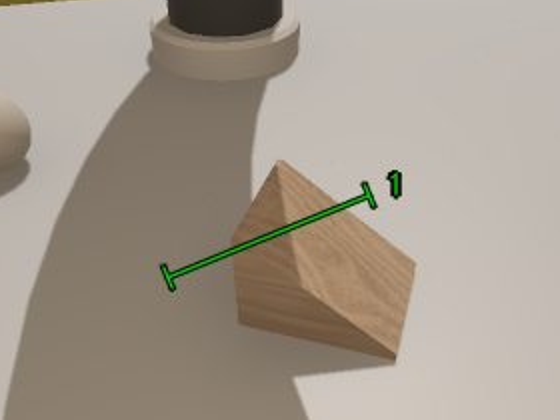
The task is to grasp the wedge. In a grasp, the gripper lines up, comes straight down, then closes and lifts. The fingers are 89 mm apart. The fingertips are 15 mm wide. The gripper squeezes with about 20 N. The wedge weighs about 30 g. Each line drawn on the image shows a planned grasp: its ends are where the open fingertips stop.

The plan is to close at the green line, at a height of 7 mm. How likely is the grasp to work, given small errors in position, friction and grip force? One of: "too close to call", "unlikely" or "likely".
unlikely
